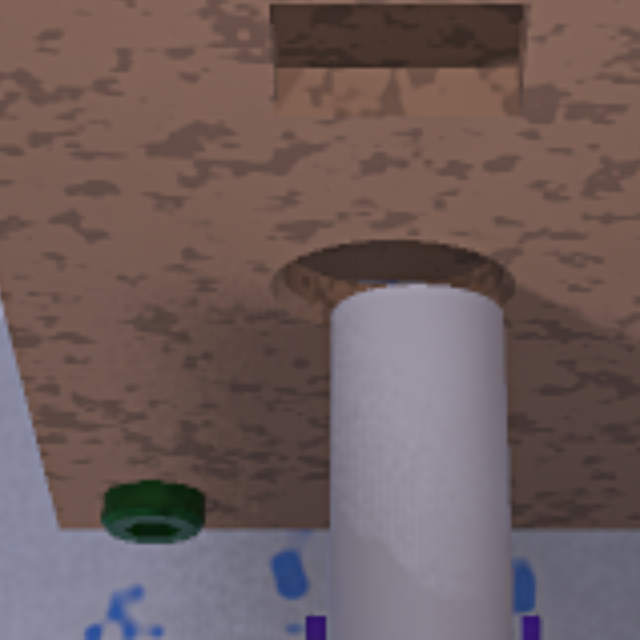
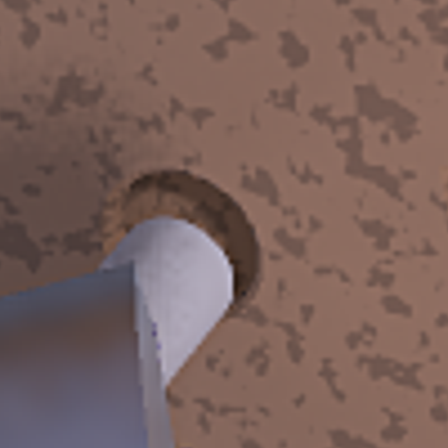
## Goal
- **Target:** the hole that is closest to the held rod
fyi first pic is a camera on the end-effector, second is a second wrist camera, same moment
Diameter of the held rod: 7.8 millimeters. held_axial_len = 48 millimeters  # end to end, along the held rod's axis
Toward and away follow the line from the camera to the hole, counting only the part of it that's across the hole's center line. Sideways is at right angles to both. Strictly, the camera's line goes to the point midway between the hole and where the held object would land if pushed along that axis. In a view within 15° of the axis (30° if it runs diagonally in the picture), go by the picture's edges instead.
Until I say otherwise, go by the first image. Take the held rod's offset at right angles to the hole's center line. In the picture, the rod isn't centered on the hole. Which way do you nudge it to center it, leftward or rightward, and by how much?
Leftward, 1.1 mm

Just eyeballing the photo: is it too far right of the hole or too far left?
It's too far right.

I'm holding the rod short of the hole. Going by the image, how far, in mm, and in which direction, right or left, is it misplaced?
1.1 mm, right
